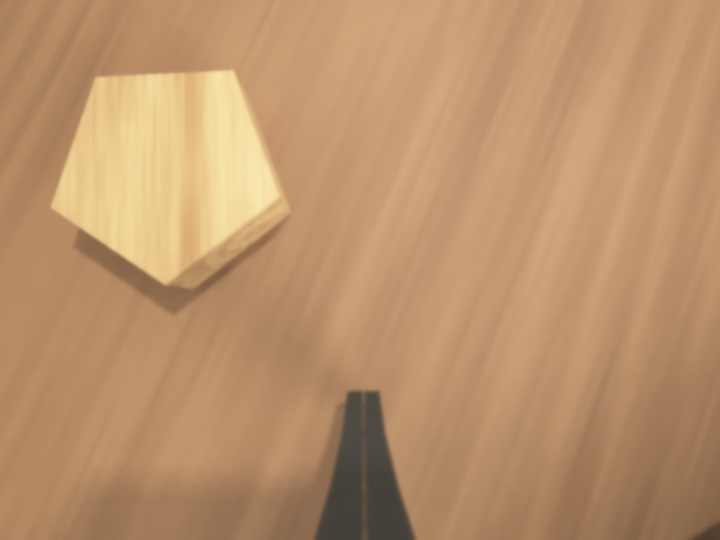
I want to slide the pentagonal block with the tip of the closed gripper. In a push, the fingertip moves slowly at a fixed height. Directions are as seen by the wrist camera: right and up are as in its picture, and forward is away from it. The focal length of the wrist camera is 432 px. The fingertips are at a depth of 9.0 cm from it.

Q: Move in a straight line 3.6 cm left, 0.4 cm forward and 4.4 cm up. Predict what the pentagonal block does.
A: It slides along with almost no turn.
